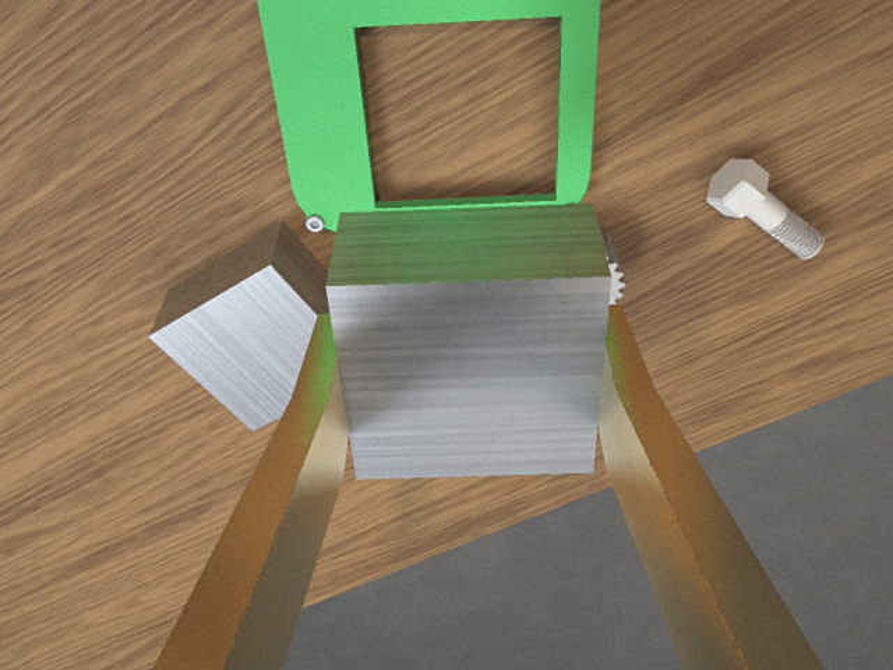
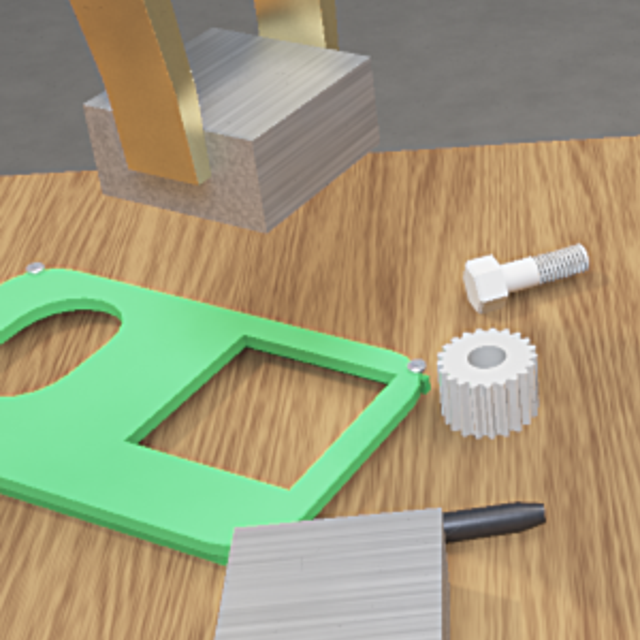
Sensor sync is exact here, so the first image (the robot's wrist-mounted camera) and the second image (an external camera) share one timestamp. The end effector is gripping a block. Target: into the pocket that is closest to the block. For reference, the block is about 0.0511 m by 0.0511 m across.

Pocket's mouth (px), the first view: (461, 119)
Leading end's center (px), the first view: (468, 308)
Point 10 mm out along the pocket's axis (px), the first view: (462, 134)
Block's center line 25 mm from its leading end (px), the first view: (471, 384)
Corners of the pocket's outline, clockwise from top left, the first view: (353, 27), (562, 16), (556, 200), (374, 208)
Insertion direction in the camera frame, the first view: [0.00, -0.62, 0.78]
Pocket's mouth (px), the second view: (264, 406)
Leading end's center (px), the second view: (245, 168)
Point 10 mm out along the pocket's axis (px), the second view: (260, 379)
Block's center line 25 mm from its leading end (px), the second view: (231, 83)
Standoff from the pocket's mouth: 81.5 mm
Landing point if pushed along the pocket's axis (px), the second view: (286, 412)
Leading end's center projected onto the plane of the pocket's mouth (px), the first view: (463, 142)
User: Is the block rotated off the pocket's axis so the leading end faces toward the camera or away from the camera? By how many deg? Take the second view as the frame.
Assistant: 0°
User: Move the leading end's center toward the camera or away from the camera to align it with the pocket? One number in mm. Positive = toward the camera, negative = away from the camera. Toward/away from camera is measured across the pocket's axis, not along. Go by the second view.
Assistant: -4.6
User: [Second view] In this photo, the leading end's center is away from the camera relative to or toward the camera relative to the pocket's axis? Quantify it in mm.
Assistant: Toward, 4.6 mm
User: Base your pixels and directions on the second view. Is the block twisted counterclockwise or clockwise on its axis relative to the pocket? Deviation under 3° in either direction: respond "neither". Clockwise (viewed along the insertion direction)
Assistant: neither
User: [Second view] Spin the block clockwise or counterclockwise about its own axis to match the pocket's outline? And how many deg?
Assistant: Counterclockwise, 1°
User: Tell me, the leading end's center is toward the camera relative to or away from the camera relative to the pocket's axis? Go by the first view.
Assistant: Away
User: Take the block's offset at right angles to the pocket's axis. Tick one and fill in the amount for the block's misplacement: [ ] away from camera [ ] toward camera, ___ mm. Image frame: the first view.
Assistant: Away from camera, 7.3 mm
